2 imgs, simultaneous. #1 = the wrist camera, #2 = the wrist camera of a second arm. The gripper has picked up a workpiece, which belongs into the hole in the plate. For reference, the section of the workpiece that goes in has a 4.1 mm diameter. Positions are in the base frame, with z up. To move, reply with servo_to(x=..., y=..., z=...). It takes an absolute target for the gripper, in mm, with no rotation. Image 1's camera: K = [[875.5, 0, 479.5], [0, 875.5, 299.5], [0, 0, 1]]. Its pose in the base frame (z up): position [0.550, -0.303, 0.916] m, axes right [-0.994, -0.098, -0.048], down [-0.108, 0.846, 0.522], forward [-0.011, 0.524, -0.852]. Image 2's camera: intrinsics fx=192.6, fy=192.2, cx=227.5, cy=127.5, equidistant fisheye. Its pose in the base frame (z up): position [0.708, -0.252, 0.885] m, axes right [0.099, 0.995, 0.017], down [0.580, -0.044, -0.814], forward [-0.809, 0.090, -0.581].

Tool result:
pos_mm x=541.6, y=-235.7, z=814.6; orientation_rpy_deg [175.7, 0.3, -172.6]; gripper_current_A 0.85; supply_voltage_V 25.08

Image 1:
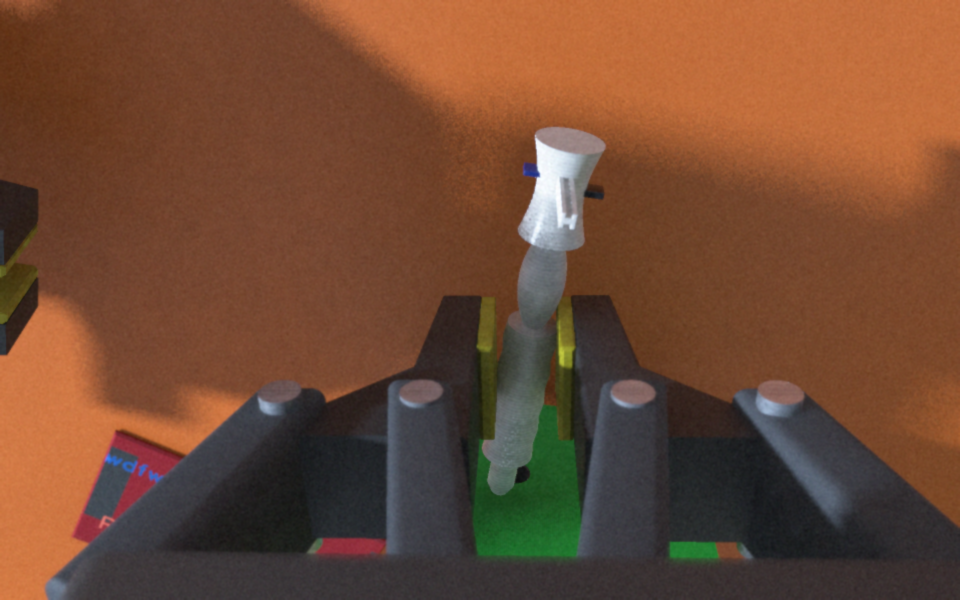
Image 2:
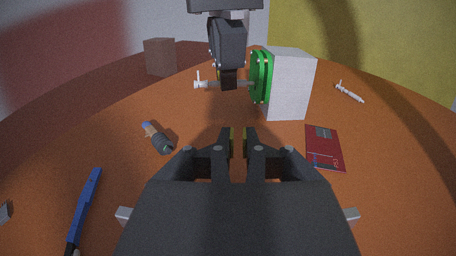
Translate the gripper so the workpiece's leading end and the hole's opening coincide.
servo_to(x=539.1, y=-233.8, z=808.4)
